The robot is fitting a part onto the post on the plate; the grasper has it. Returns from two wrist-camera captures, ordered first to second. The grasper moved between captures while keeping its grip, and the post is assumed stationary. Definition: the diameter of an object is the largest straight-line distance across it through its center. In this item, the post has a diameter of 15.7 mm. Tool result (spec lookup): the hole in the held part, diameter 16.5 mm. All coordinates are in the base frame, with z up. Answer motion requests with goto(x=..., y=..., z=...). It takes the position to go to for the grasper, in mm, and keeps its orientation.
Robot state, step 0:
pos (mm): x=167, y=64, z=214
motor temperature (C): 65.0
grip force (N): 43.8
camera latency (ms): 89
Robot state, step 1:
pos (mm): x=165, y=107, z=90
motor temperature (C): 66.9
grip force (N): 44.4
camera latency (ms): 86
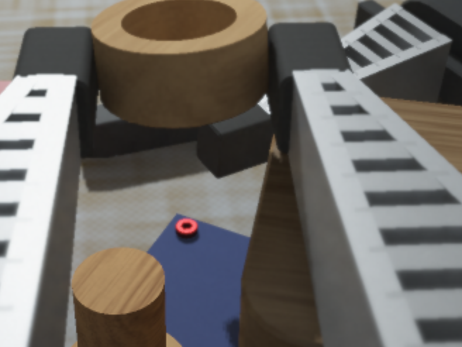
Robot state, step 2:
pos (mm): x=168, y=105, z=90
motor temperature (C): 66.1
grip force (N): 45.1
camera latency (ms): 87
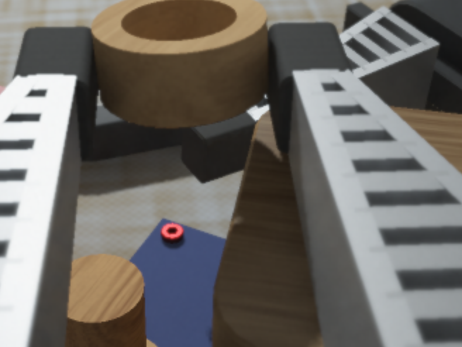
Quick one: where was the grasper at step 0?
x=167, y=64, z=214

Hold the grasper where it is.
goto(x=168, y=105, z=90)

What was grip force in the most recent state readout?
45.1 N
